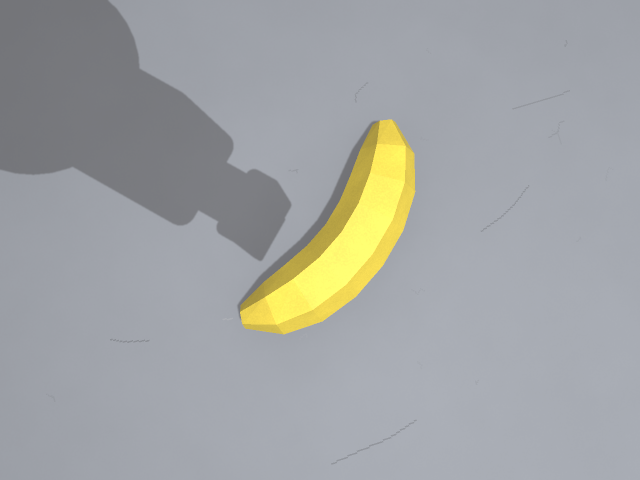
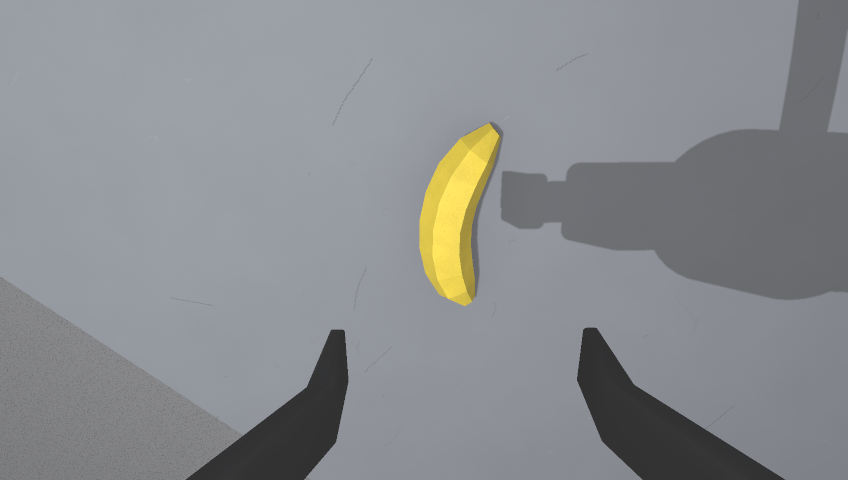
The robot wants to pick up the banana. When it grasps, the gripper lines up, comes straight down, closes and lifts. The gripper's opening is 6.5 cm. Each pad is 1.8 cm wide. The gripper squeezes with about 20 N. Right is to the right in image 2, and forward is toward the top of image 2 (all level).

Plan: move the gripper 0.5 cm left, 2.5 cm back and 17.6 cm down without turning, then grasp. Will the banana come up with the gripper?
Yes.

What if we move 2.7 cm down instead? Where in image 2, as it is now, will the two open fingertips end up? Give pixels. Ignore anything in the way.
(357, 306) and (558, 305)

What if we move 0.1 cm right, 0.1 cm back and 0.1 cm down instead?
(351, 359) and (582, 358)

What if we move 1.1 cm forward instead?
(344, 323) and (584, 322)

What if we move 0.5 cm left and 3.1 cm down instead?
(345, 300) and (541, 299)
